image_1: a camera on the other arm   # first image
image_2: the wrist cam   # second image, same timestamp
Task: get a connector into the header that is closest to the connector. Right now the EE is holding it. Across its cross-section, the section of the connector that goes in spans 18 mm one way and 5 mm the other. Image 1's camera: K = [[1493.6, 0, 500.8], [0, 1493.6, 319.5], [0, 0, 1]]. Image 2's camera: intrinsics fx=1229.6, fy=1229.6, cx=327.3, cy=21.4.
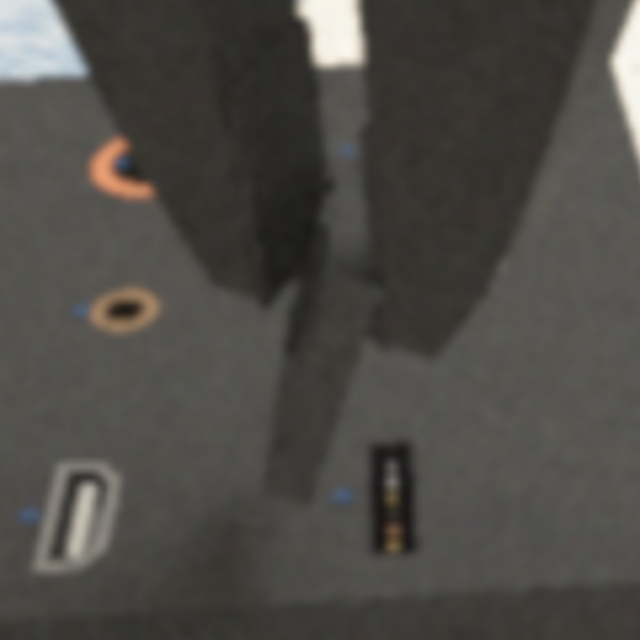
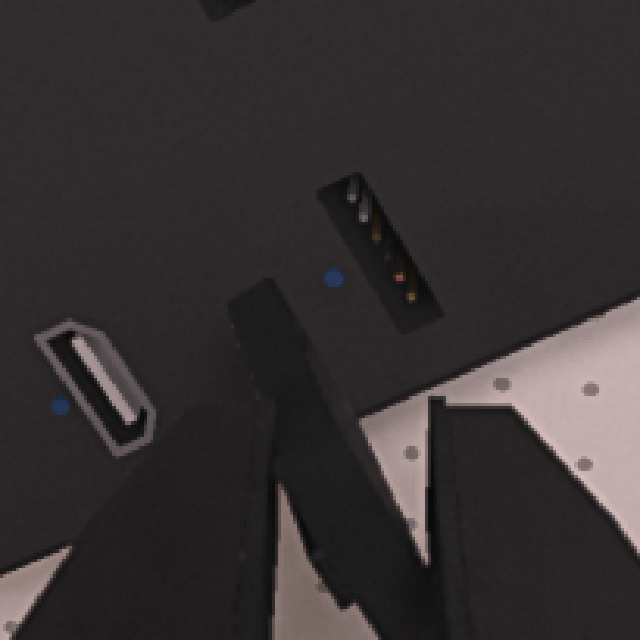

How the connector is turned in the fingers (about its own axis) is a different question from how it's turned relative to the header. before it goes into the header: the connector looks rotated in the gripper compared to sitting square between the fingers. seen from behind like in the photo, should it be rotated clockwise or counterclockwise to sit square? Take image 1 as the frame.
clockwise
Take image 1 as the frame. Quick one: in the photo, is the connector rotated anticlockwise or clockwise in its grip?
It's rotated anticlockwise in its grip.
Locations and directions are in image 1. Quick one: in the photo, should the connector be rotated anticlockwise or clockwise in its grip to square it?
It should be rotated clockwise in its grip.
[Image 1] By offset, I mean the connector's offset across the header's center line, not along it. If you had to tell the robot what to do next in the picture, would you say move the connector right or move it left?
I'd say move it right.
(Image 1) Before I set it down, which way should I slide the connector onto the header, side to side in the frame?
Right
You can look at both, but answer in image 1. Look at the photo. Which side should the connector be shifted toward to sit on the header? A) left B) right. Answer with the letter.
B
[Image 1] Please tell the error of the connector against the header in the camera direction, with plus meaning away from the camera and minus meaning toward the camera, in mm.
-1 mm
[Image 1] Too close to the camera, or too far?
Too close.
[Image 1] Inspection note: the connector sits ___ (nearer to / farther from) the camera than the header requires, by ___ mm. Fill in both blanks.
Nearer to, 1 mm
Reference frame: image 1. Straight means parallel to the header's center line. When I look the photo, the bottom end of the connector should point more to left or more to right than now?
right
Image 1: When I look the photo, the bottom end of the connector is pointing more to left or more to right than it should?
left
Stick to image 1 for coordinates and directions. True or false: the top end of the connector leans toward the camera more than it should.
True
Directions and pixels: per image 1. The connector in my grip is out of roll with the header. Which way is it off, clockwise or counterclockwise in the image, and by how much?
Clockwise, by 2°.
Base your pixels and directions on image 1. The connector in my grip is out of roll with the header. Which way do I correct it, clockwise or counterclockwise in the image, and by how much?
Counterclockwise, by 2°.
